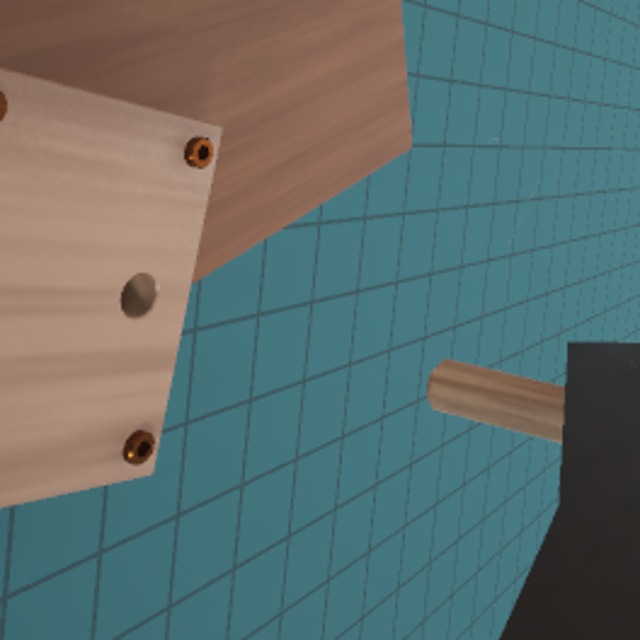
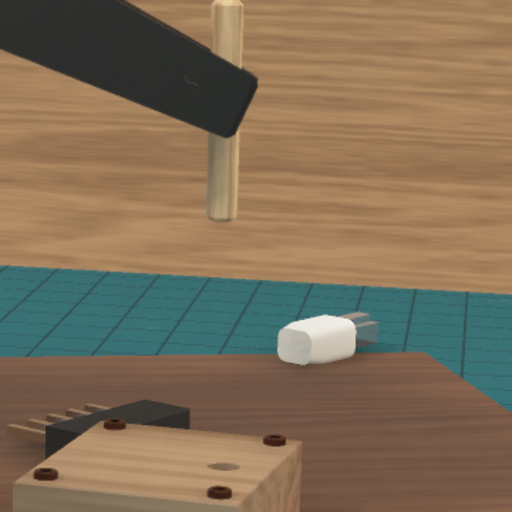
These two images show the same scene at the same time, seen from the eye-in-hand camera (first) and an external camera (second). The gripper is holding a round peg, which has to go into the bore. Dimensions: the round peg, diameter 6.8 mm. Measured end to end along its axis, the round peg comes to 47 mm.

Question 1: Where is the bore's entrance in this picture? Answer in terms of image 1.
(140, 295)

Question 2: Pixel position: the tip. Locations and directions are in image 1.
(435, 382)

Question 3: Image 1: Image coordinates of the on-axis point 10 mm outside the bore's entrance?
(188, 306)

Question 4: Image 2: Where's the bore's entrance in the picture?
(223, 466)

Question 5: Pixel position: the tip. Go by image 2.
(221, 221)

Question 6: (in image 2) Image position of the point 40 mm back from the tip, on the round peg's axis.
(226, 34)

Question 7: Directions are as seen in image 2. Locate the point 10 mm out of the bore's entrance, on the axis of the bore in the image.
(225, 423)

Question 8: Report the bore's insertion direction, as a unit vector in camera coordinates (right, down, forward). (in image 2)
[-0.04, 0.96, 0.29]

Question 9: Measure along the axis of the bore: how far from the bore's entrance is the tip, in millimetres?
55.7 mm

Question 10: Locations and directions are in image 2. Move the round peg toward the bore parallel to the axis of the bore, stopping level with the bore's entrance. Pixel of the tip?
(213, 467)

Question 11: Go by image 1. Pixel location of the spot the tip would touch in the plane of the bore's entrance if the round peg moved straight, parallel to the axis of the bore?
(128, 307)

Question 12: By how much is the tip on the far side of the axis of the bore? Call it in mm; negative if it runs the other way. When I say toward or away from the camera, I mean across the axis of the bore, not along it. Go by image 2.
-1.4

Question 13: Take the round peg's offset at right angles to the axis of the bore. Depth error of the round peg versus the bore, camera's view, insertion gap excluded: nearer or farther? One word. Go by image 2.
nearer

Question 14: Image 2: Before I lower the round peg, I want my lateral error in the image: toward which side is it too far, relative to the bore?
The left.

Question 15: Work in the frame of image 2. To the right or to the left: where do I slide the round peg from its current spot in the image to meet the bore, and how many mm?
To the right, 2.4 mm

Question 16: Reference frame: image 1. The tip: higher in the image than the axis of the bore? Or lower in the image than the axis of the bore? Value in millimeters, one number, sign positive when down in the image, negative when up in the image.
2.3

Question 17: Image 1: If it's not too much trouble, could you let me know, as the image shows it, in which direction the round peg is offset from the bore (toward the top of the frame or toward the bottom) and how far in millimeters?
Toward the bottom of the frame, 2.3 mm
